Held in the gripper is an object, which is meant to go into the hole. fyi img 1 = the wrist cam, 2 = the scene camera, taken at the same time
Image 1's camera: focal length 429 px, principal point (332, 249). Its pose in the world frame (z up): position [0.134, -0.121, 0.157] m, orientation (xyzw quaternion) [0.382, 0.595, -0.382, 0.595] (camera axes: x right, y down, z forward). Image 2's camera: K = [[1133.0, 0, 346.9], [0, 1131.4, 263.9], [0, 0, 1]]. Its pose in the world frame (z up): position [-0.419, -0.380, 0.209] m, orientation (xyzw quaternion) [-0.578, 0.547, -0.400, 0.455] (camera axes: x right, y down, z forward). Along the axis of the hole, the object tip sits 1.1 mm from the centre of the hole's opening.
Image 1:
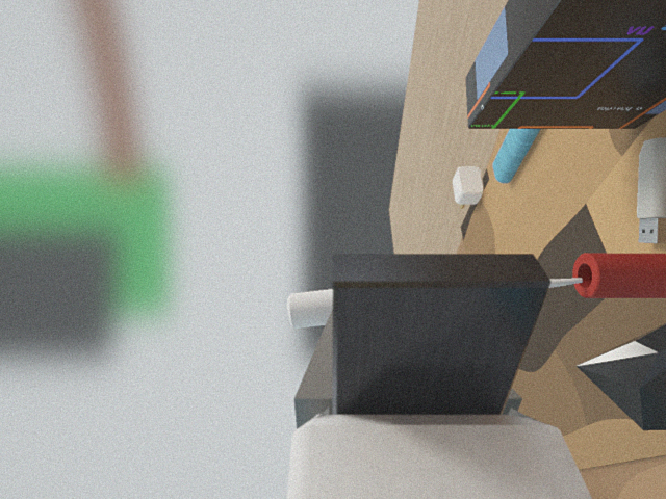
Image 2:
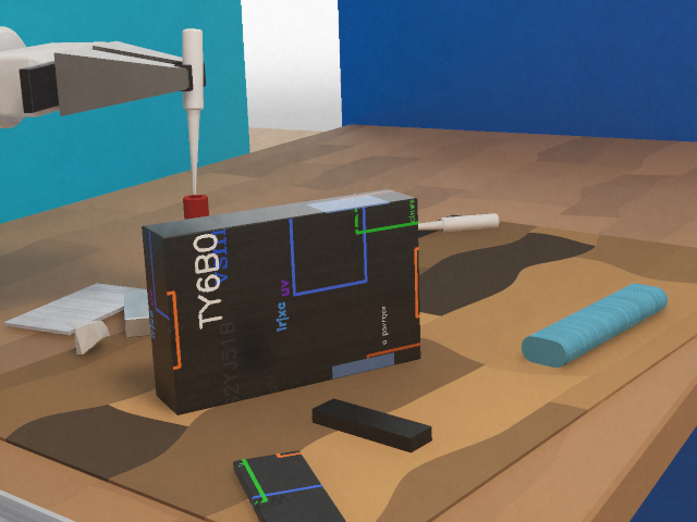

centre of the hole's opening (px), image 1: (584, 275)
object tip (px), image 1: (581, 280)
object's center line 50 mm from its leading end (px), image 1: (418, 297)
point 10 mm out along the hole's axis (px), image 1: (552, 275)
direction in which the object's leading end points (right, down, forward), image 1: [0.99, -0.12, -0.08]
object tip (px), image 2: (194, 194)
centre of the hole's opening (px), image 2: (195, 196)
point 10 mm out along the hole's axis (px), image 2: (194, 179)
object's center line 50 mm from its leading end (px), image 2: (193, 105)
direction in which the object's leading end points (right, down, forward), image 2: [0.00, 0.99, 0.13]
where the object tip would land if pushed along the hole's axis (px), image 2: (194, 196)
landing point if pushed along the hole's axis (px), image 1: (584, 280)

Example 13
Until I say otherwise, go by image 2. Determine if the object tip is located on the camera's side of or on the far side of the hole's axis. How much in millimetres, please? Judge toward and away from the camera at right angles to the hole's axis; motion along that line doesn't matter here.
far side, 1 mm

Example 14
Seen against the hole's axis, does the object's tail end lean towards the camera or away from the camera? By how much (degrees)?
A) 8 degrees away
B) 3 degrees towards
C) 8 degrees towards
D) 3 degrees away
A

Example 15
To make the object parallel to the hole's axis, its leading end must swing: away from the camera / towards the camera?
away

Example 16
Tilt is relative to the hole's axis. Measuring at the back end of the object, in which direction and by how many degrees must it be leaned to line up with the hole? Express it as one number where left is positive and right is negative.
+3°

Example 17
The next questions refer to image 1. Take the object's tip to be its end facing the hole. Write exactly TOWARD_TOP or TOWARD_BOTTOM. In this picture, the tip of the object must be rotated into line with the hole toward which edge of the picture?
TOWARD_BOTTOM
